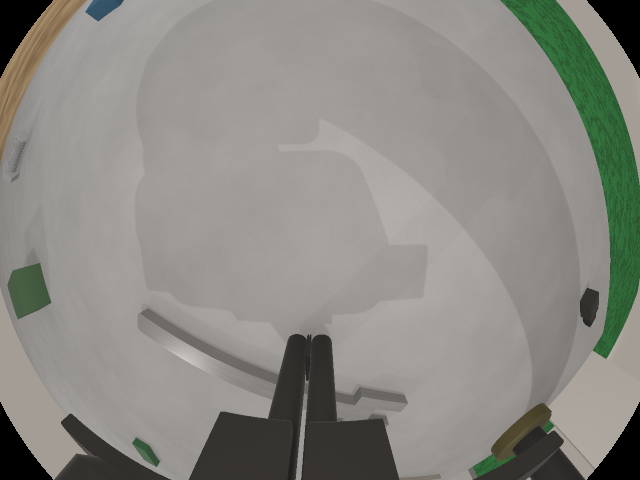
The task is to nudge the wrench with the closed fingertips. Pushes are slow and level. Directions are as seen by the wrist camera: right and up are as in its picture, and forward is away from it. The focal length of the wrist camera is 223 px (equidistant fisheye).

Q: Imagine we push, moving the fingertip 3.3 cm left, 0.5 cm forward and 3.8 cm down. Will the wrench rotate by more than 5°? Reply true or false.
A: true
